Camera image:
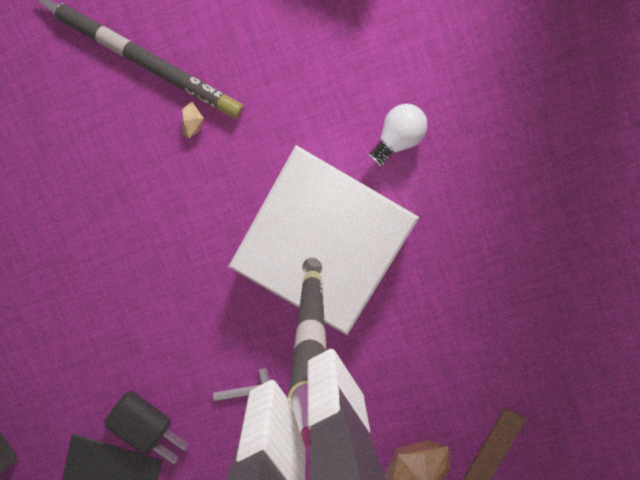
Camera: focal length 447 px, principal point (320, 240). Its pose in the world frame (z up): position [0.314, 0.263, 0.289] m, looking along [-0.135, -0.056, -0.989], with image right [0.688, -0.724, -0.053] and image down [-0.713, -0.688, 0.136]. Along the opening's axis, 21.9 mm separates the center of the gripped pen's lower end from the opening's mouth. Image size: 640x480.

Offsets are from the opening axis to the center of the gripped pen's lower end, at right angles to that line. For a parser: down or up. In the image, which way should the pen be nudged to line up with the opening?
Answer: up
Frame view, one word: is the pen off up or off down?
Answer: down
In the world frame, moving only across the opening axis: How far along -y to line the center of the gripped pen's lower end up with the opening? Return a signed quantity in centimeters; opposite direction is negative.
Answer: -0.3
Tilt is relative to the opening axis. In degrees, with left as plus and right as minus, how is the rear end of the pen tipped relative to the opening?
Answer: -3.5°
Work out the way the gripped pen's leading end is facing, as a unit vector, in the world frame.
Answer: [-0.03, 0.06, -1.00]
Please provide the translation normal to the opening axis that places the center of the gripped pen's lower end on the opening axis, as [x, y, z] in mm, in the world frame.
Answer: [0.5, 2.9, 0.0]
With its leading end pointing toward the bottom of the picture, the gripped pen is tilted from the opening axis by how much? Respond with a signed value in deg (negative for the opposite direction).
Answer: -1.0
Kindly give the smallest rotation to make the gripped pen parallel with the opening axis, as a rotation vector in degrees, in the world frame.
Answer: [-3, -2, 0]
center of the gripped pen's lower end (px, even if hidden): (312, 280)
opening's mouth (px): (312, 267)
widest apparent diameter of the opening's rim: 20 px
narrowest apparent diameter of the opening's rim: 20 px
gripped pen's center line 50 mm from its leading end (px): (311, 308)
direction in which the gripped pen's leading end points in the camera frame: [-0.01, -0.15, 0.99]
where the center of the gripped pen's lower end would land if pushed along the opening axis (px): (315, 271)
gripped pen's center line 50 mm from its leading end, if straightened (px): (304, 306)
